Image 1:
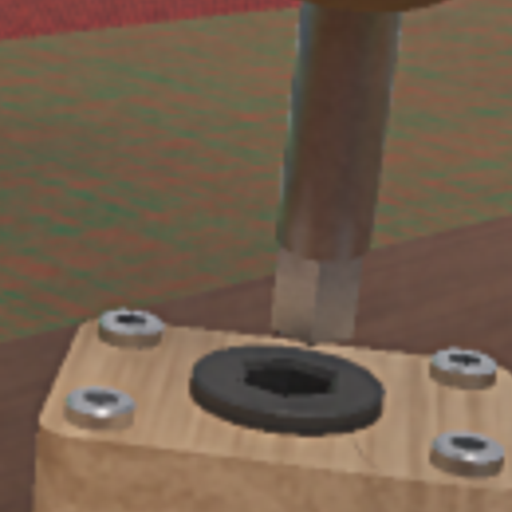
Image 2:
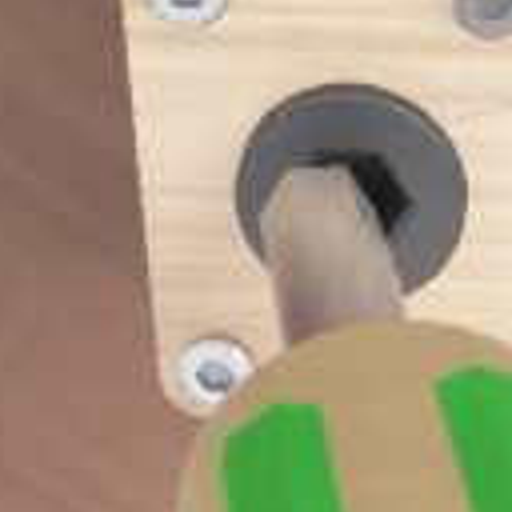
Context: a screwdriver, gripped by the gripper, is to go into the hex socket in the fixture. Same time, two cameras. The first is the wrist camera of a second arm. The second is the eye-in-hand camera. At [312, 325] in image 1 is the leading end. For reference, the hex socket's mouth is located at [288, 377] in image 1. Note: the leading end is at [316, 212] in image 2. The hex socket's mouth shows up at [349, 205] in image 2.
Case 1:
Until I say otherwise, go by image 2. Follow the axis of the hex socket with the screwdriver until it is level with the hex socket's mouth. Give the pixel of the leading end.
[324, 185]
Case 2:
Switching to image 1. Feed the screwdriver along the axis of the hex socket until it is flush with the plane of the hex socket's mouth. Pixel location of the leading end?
[306, 372]
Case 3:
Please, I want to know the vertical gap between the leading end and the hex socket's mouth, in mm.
4.9 mm
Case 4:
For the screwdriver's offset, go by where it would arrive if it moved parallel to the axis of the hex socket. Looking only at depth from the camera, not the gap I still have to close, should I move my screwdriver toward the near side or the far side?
Toward the near side.
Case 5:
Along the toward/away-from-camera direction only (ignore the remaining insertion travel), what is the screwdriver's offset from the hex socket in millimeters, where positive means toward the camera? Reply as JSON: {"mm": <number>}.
{"mm": -2.0}
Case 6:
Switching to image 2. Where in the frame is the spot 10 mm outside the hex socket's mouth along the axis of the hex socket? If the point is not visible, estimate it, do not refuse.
[335, 262]
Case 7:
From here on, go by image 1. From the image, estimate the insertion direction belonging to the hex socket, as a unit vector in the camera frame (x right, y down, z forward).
[-0.07, 0.93, 0.36]
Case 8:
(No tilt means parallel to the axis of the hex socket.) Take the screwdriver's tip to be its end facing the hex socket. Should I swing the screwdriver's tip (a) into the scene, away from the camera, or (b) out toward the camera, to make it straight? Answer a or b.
b
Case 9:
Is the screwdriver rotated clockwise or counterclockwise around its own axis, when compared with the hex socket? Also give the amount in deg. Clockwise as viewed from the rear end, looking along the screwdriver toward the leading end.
0°
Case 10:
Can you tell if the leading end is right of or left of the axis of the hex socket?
right
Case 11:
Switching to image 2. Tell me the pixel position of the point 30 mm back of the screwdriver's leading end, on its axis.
[365, 410]
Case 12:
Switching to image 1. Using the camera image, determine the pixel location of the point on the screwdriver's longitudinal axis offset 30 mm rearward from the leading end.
[347, 47]
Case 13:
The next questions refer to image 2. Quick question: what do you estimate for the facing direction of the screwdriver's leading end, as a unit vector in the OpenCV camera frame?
[-0.17, -0.59, 0.79]
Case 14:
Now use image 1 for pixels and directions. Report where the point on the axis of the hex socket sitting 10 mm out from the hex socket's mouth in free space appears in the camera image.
[299, 280]
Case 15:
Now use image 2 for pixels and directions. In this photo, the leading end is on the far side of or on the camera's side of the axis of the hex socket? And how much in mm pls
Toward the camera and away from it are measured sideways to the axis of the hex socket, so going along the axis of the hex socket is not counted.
camera's side, 1.2 mm
